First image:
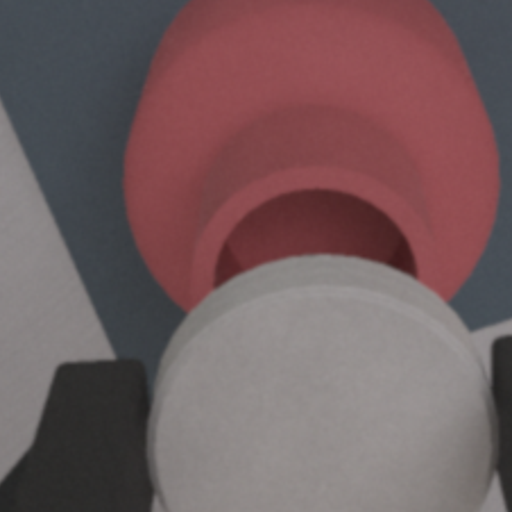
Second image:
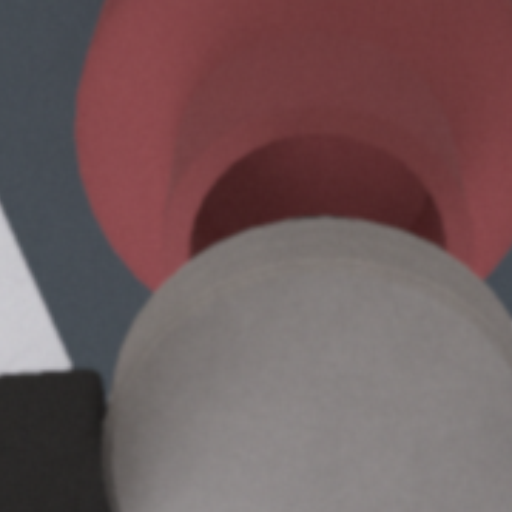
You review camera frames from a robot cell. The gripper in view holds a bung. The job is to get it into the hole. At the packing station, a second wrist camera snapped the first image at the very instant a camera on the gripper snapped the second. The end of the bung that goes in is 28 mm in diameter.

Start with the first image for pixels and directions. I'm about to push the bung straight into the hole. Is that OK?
Yes. It's lined up and straight, so push it straight in.
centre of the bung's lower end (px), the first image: (318, 343)
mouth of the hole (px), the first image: (316, 285)
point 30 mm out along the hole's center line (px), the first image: (320, 382)
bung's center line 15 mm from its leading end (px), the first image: (321, 396)
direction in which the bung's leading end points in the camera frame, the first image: [-0.05, -0.37, 0.93]
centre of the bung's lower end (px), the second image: (321, 327)
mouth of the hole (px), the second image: (318, 256)
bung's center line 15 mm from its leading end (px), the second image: (323, 394)
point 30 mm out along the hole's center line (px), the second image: (323, 375)
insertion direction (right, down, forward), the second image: [-0.04, -0.38, 0.92]
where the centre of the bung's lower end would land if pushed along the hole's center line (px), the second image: (318, 256)
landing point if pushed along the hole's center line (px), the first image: (316, 285)
